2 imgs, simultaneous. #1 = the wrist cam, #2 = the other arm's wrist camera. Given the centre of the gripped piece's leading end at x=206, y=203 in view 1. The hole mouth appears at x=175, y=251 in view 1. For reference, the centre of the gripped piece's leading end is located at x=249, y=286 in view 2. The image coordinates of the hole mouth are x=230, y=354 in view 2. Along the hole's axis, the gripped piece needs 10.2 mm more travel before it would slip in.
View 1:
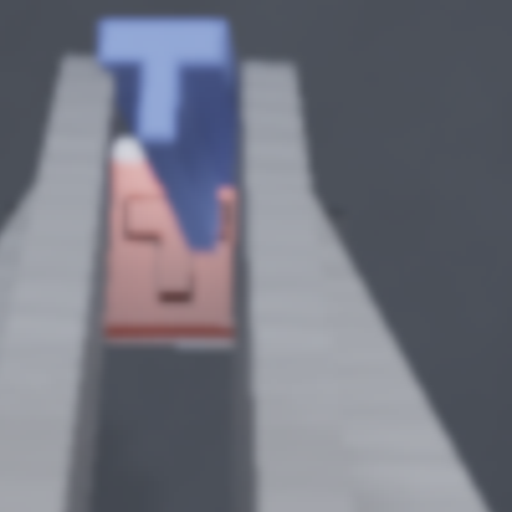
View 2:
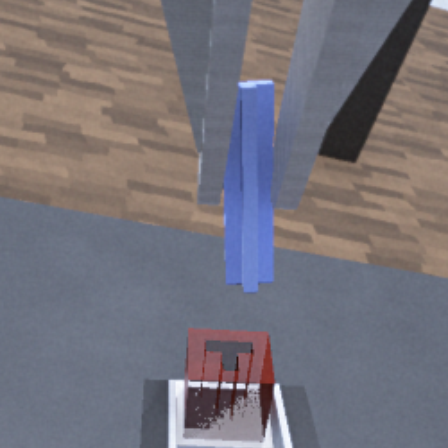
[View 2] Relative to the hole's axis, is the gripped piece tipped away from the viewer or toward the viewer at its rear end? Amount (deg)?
away, 15°
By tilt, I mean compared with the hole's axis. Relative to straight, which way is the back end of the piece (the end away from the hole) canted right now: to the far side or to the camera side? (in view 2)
Far side
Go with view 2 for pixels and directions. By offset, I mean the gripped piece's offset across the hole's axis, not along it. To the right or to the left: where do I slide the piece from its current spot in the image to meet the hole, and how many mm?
To the left, 1.5 mm
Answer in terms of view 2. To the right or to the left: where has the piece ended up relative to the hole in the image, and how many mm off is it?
To the right, 1.5 mm
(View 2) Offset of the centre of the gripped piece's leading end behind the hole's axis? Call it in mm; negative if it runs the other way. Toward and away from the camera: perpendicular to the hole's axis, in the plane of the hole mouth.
+4.1
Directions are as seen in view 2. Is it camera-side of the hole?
No.
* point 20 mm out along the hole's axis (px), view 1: x=175, y=267
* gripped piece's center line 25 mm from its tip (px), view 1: x=164, y=94
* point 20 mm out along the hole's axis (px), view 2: x=245, y=241
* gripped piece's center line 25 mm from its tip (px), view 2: x=248, y=107
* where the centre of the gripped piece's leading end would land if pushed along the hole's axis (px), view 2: x=241, y=340
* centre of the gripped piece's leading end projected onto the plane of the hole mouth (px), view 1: x=204, y=199
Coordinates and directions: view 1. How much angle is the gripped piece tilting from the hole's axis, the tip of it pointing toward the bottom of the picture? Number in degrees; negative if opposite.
+16
